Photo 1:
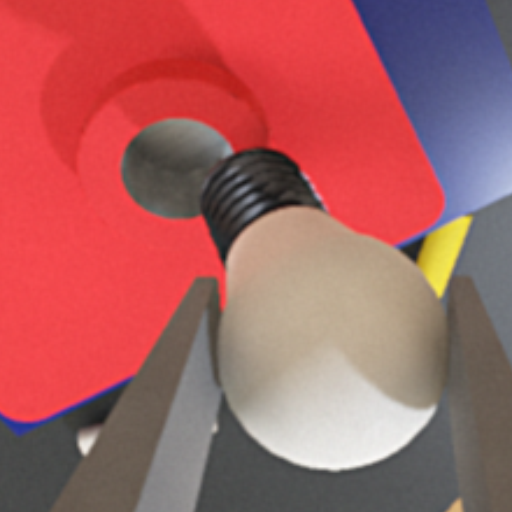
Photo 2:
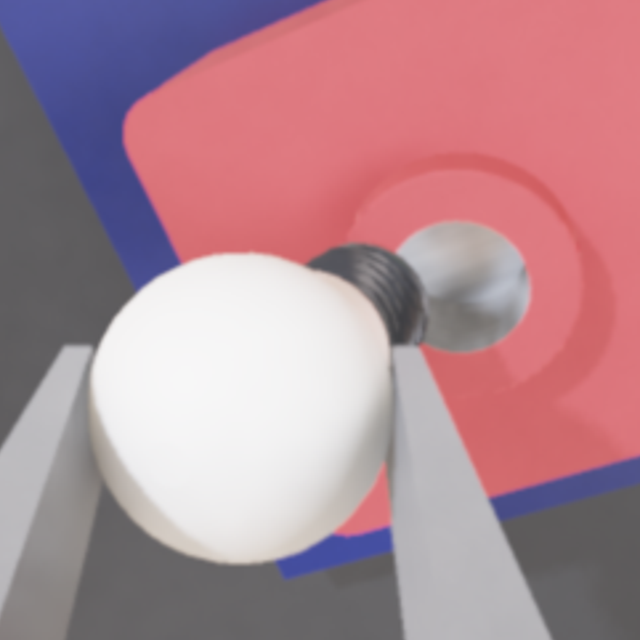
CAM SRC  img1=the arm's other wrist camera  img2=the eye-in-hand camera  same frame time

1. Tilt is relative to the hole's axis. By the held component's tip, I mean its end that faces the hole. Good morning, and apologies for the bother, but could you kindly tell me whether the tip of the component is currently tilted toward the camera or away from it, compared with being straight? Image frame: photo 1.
Toward
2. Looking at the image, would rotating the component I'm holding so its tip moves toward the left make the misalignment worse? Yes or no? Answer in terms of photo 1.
Yes
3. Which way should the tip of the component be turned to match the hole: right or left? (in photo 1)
Right
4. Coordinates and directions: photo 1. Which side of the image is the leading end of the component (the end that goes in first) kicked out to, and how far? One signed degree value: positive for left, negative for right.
13°
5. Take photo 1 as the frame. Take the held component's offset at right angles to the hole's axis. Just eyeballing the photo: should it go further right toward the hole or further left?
It should go further left.
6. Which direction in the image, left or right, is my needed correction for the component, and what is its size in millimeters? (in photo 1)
Left, 10.8 mm
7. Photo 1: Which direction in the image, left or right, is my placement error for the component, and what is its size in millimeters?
Right, 10.8 mm
